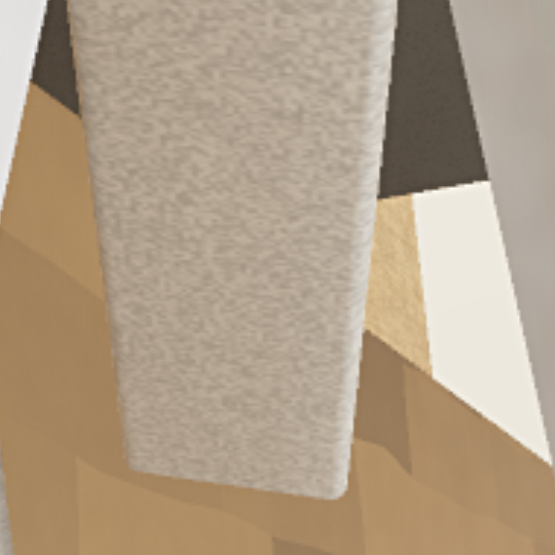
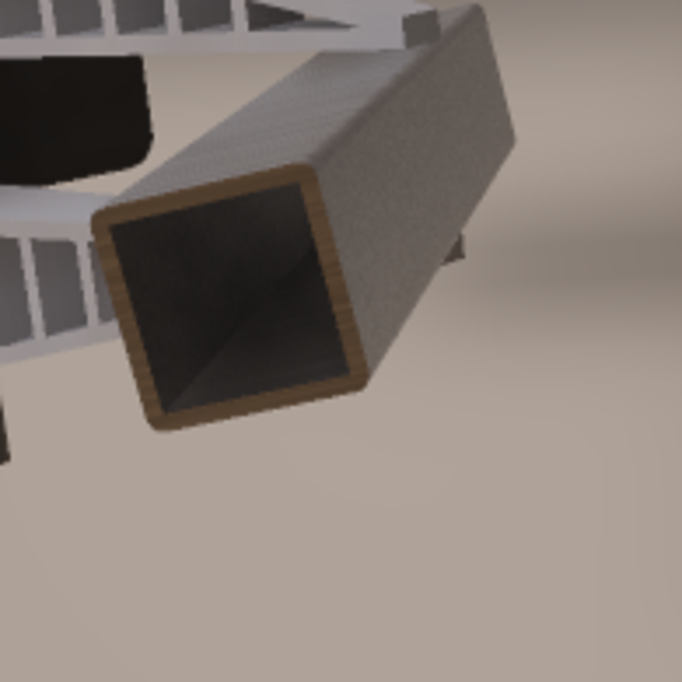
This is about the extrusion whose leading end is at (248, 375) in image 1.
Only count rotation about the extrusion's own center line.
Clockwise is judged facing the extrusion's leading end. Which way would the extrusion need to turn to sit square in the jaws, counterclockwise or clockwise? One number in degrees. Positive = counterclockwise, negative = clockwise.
-8

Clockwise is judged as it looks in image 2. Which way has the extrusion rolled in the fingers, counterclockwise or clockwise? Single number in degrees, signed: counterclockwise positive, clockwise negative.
8

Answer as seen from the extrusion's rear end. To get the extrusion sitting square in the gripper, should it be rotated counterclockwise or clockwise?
counterclockwise
